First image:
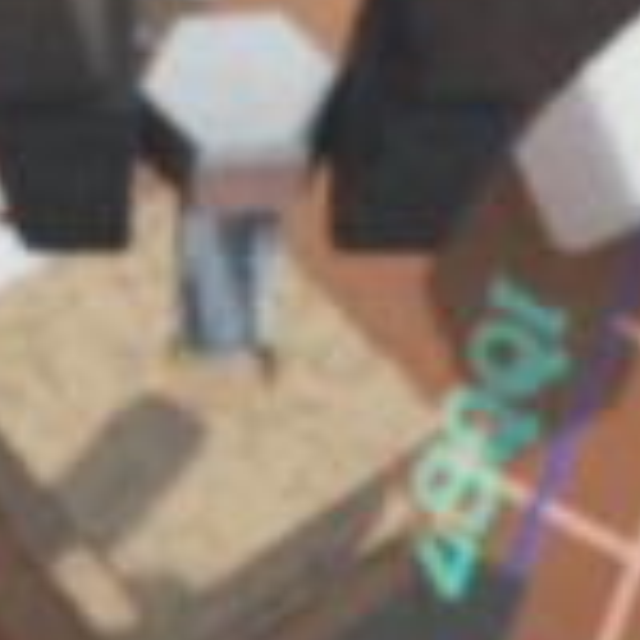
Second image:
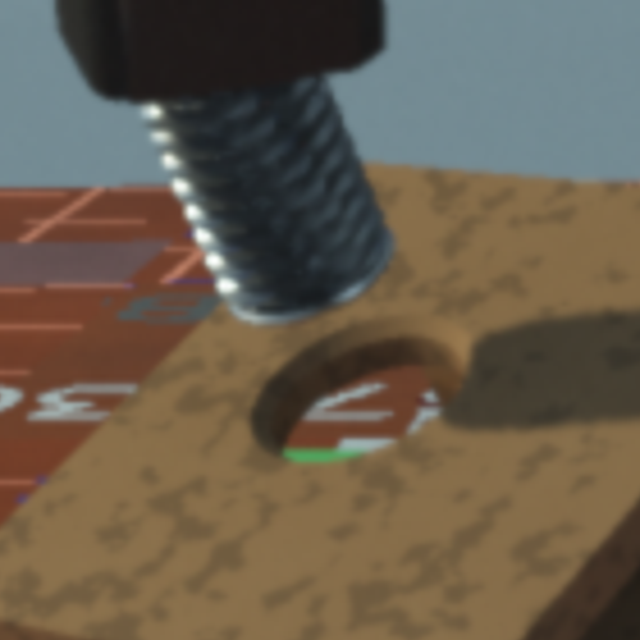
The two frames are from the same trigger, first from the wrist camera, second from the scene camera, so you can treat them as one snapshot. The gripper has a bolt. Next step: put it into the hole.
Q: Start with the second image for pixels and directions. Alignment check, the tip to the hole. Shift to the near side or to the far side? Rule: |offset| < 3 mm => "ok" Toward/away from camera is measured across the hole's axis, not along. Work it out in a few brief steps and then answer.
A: The second image: tip at [312, 276], hole at [360, 386]
The first image: tip at [218, 324], hole at [215, 366]
Let g be the gap along the axis, d the offset away from the second image's camera, and s the offset to the right in the second image
s ≈ 0.0 mm
In the second image it looks 6.4 mm out along the axis: 0.86 g + 0.52 d = 6.4
In the first image it looks -0.1 mm across the axis (right is positive): 1.0 d + 0.03 s = -0.1
Solving: g = 7.5 mm, d = -0.1 mm
=> ok
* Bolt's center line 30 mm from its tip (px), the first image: [236, 119]
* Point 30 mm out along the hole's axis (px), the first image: [232, 176]
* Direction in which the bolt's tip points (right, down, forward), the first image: [0.00, 0.47, 0.88]
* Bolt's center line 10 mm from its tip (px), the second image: [246, 124]
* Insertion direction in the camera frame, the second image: [0.38, 0.82, 0.44]
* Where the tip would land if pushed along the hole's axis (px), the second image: [360, 387]
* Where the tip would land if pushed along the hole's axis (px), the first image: [214, 366]
